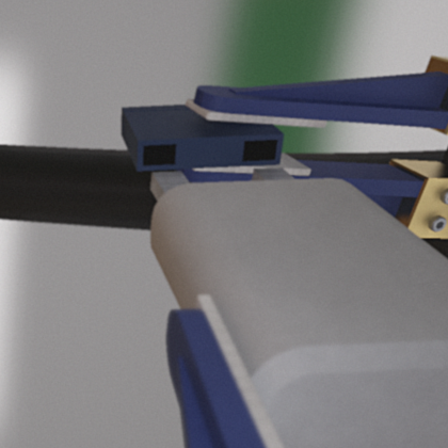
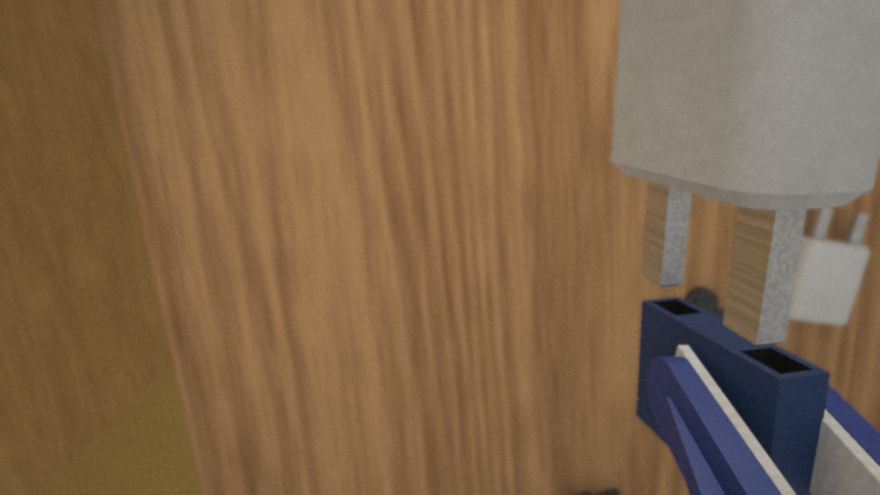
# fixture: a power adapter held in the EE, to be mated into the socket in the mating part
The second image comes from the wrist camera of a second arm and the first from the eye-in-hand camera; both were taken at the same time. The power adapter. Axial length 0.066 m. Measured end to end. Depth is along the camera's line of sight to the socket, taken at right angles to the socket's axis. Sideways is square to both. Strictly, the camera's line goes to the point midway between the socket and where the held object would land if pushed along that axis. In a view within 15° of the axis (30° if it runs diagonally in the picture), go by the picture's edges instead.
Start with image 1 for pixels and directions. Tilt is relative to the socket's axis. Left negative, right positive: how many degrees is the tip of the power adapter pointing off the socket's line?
-3°
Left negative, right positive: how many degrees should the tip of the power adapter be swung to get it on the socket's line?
3°
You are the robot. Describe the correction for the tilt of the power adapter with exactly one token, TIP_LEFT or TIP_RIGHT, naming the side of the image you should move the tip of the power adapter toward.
TIP_RIGHT
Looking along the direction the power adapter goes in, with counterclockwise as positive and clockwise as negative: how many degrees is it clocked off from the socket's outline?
-2°
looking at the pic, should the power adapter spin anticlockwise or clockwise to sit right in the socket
anticlockwise
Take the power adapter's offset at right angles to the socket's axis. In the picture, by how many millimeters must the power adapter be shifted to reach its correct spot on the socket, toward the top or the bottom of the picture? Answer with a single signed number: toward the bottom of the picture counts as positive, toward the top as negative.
-3.8 mm
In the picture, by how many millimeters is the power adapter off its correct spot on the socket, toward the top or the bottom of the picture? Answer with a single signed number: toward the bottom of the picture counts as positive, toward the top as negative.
+3.8 mm
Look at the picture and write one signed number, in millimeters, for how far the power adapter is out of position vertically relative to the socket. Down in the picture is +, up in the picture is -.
+3.8 mm
